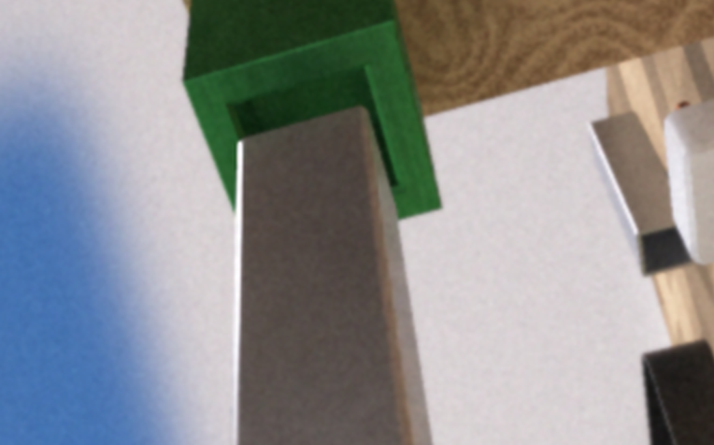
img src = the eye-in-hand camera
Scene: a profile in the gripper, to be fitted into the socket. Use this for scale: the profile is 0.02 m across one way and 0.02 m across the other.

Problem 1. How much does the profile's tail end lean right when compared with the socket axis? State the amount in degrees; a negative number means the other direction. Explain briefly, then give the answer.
Leading end at [319, 180]
50 mm back along its center line: [334, 384]
If it were straight, that would be at [333, 384]
The difference has a component of 0.2 px right
At about 8.13 px/mm, that's 0.2 / 8.13 = 0.0 mm
Its tail end leans asin(0.0 / 50) = 0° that way
So: 0
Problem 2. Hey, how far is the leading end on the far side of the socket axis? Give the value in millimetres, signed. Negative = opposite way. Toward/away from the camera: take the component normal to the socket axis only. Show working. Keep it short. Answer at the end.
Leading end at [319, 180], socket at [318, 149]
Gap along the axis ≈ 14.2 mm
Pushed straight in, it lands at [316, 136]
Its miss has a component of 13.2 px to the near side
Scale that way ≈ 5.65 px/mm
Offset = 13.2 / 5.65 = 2.3 mm
So: -2.3
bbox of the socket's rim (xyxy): [233, 70, 398, 222]
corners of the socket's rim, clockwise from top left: [233, 107], [365, 70], [398, 188], [275, 222]
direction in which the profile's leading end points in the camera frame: [-0.06, -0.68, 0.73]
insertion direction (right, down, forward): [-0.06, -0.68, 0.73]
